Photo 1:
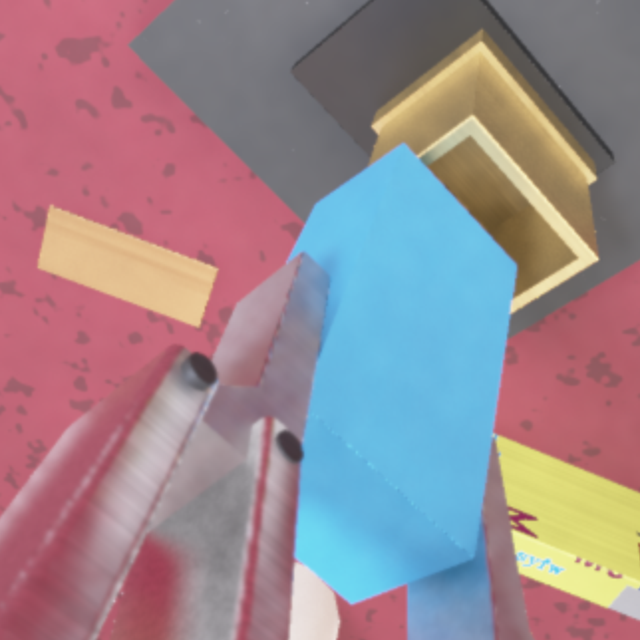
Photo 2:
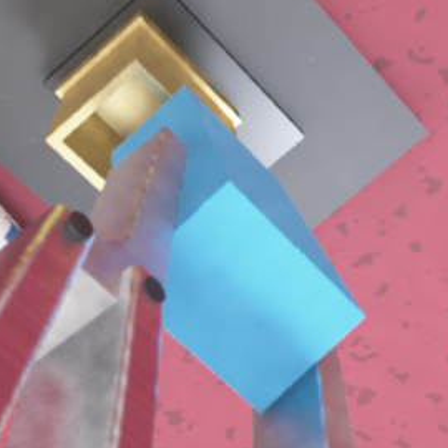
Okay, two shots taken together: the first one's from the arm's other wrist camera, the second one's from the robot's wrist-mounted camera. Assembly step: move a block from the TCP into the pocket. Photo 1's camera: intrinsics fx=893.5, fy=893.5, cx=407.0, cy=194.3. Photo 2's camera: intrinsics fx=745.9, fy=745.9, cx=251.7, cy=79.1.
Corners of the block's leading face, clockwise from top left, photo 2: (111, 152), (184, 84), (277, 179), (207, 243)
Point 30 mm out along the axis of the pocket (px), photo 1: (472, 303)
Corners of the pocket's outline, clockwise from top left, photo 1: (375, 203), (470, 134), (579, 258), (484, 317)
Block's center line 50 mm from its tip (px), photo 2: (222, 238)
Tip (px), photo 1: (416, 234)
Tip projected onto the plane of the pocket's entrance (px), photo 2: (195, 158)
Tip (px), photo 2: (196, 166)
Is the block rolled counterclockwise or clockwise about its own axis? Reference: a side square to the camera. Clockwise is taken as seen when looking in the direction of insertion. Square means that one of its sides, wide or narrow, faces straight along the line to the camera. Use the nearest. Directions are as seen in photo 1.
Clockwise
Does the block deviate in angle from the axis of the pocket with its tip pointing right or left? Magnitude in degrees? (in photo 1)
Right, 4°
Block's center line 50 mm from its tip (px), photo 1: (368, 386)
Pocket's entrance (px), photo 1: (477, 230)
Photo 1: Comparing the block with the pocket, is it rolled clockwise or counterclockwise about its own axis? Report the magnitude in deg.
0°
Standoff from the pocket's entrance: 5 mm
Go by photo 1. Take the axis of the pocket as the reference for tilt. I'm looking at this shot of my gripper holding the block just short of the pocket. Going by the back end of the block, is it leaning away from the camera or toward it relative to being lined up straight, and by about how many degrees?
Away from the camera, 5°
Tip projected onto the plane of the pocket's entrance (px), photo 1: (418, 222)
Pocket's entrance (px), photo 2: (147, 156)
